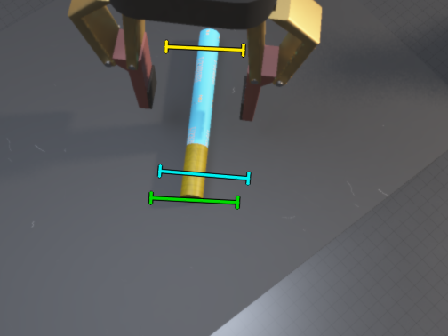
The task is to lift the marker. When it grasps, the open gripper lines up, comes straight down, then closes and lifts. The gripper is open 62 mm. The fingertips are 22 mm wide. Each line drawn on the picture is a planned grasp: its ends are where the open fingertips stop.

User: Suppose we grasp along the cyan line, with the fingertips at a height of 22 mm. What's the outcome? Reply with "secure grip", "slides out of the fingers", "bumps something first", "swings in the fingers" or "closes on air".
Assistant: closes on air
